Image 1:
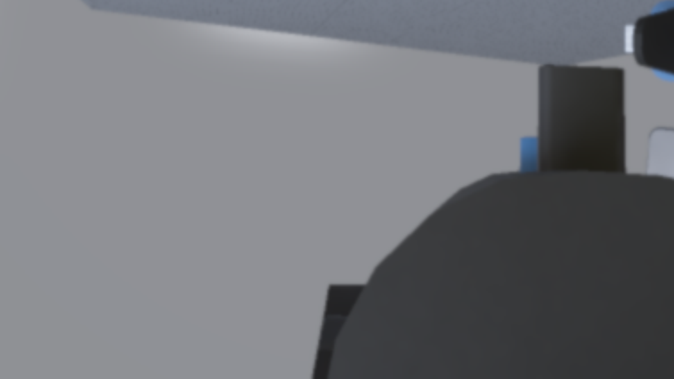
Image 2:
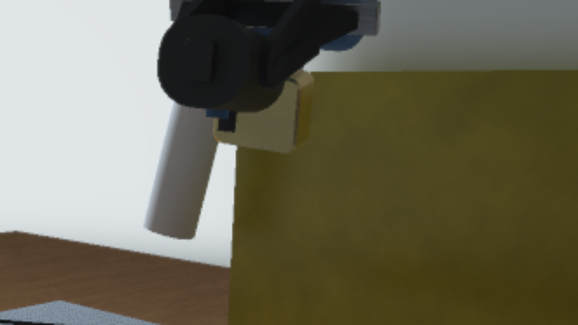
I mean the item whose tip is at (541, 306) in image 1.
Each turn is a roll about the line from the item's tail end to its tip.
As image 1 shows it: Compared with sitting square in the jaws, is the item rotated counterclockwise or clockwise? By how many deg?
clockwise, 2.8 degrees
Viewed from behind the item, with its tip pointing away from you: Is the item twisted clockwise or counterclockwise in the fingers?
clockwise
